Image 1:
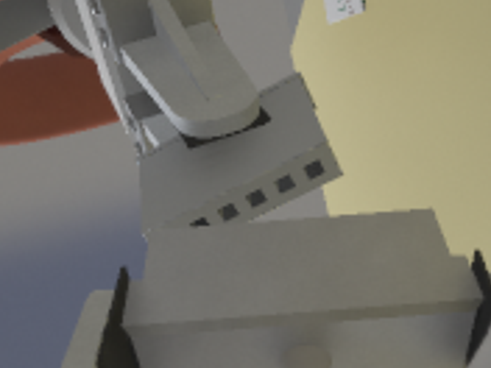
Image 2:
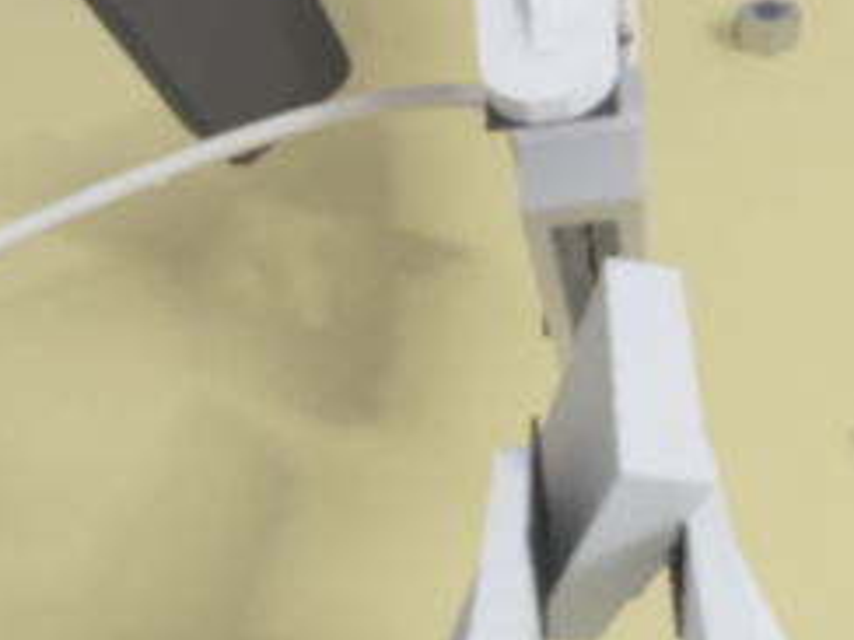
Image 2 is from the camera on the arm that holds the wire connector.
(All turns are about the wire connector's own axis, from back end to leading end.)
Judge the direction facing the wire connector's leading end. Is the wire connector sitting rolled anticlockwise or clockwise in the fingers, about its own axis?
anticlockwise

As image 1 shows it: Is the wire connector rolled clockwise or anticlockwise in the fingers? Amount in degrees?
18 deg anticlockwise

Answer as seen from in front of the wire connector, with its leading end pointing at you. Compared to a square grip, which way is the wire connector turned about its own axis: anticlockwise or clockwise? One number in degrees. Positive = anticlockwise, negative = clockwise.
18

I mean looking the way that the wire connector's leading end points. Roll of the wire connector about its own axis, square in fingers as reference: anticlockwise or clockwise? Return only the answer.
clockwise

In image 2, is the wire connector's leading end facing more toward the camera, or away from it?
away
